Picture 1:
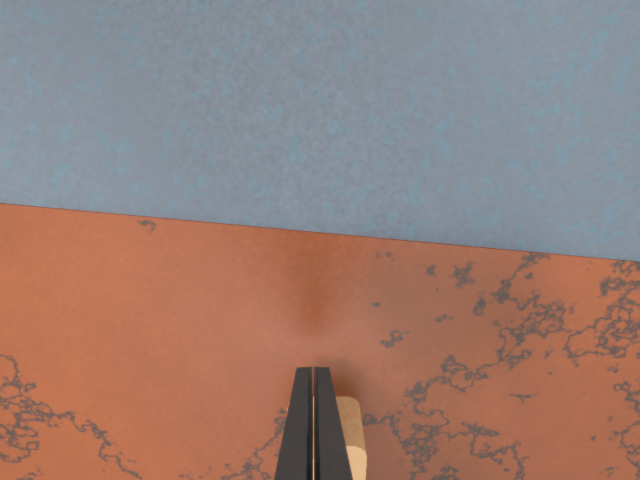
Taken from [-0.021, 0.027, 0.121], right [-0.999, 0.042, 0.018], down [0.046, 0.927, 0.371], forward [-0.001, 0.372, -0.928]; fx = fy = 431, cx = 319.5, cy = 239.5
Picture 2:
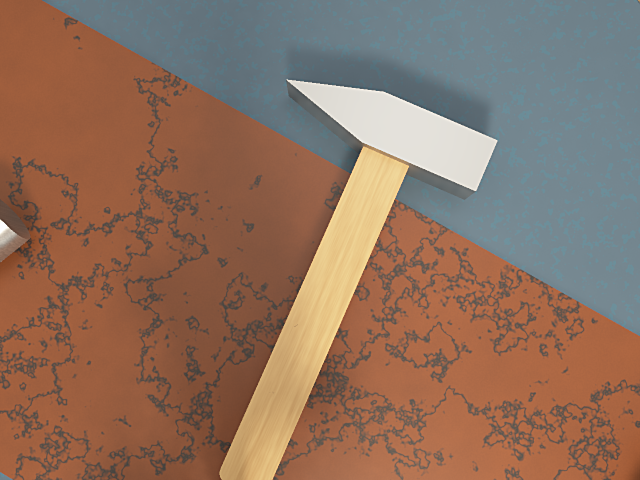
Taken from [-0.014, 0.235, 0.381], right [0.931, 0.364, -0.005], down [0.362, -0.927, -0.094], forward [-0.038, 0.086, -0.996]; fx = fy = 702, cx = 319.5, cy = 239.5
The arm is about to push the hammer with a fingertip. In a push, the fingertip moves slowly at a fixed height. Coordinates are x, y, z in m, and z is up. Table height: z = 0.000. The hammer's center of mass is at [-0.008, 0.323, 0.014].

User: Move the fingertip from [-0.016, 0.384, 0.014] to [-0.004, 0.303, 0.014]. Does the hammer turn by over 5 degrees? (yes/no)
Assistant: no
